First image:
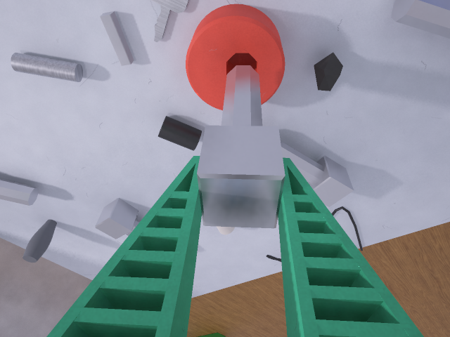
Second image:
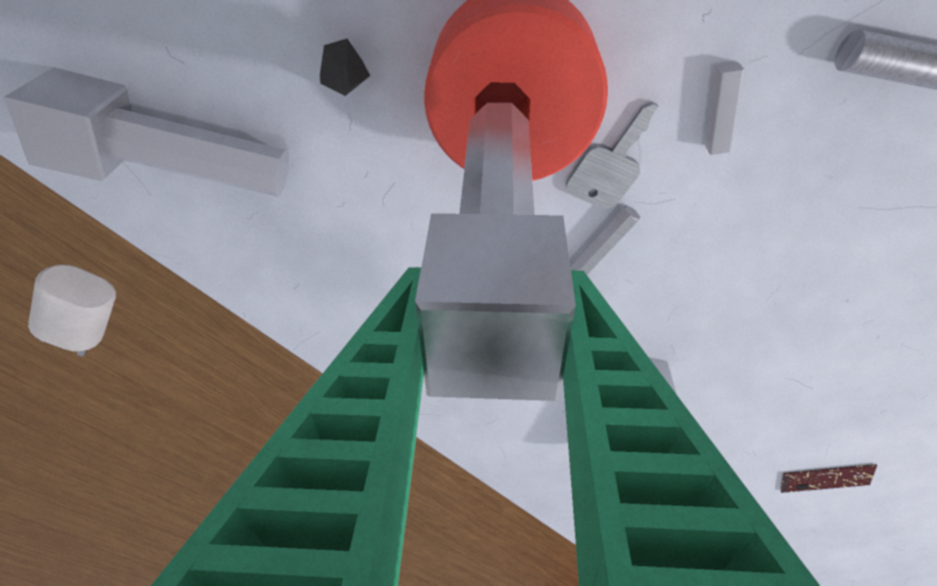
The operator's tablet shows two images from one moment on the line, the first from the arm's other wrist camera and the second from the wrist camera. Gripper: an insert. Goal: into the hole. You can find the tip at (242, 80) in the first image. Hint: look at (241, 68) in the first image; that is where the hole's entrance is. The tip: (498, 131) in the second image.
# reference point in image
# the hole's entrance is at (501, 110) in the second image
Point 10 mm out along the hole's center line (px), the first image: (241, 76)
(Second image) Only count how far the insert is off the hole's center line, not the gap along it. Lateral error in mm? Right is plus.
-1 mm
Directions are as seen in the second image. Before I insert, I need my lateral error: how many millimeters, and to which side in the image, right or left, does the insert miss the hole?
1 mm, left
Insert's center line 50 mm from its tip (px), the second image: (496, 229)
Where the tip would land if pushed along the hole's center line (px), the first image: (243, 68)
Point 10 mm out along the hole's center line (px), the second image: (501, 124)
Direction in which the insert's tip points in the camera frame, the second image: [0.06, -0.68, 0.73]
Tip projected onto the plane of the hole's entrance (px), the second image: (499, 109)
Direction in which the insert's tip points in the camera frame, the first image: [0.06, -0.68, 0.73]
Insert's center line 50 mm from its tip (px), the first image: (241, 134)
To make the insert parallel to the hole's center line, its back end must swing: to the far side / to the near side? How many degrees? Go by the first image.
0°
